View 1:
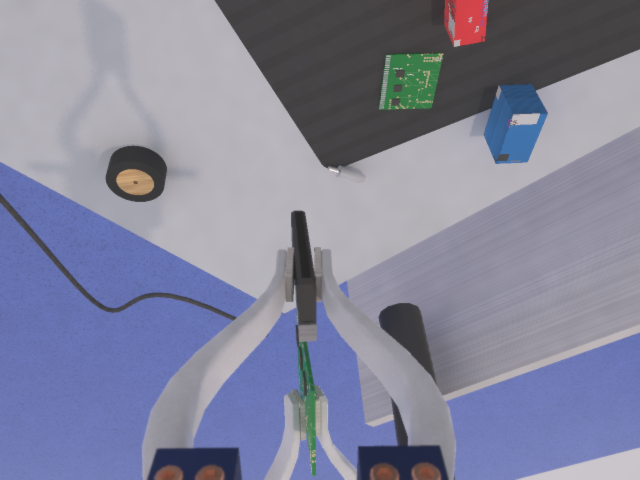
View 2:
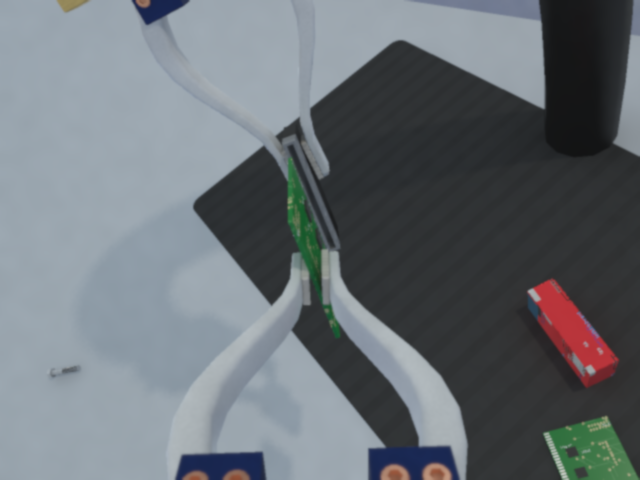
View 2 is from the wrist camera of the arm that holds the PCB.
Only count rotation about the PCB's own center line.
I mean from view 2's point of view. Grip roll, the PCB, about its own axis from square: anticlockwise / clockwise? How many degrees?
15 degrees anticlockwise

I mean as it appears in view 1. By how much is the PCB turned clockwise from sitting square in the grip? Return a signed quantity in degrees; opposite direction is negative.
15

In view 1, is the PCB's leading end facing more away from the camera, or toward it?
Toward

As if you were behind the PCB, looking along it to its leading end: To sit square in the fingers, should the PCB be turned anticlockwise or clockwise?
Clockwise

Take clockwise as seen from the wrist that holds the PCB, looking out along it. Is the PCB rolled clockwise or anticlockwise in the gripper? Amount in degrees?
15 degrees anticlockwise
